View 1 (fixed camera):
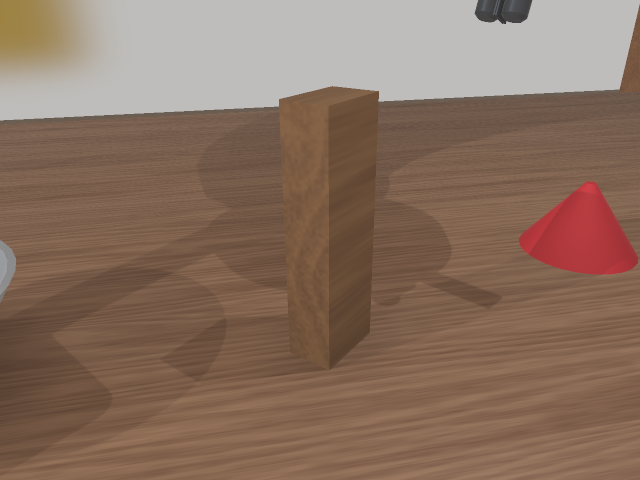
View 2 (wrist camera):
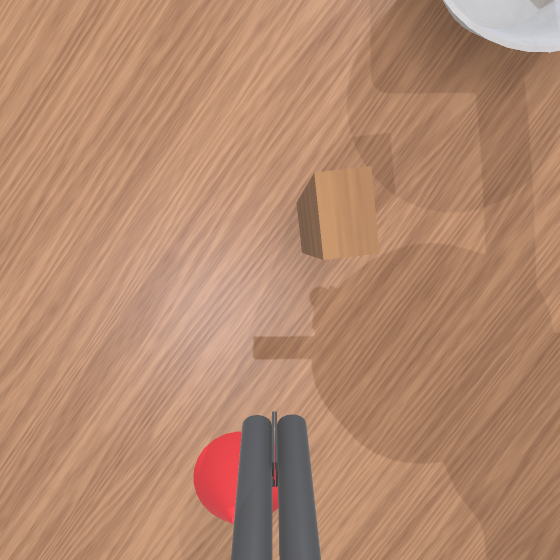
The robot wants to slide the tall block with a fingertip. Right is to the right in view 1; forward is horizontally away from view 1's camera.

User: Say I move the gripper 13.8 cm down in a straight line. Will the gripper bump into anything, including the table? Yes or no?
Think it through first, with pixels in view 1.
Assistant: Path of the gripper's tip: [499, 19] to [464, 288]
Height above the table: 14.6 cm to 0.8 cm
Nothing is in the way.
Answer: No
